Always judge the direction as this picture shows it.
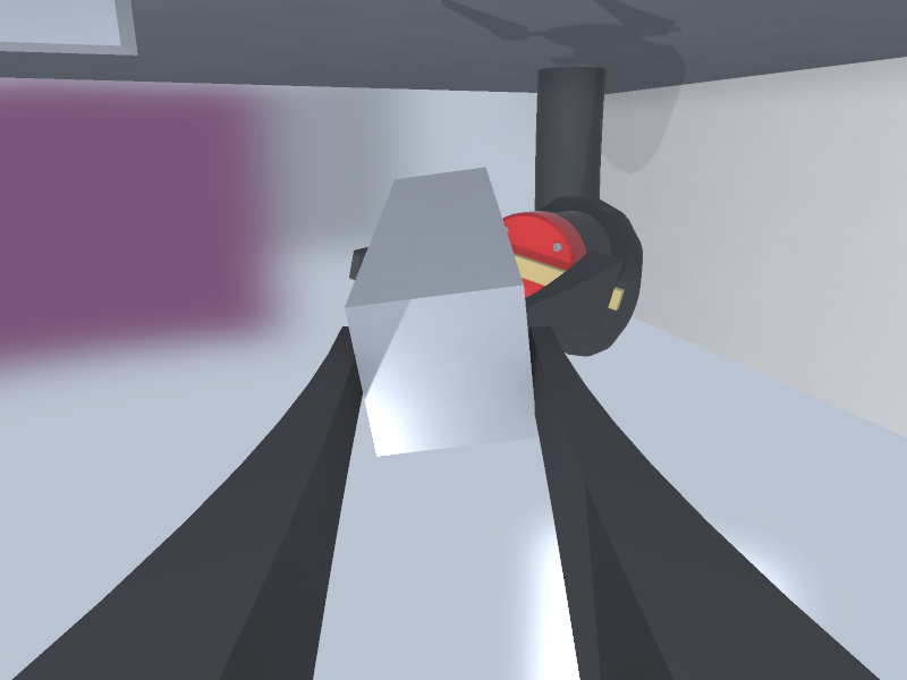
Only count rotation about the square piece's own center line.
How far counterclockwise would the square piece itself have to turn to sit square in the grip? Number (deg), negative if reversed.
-8
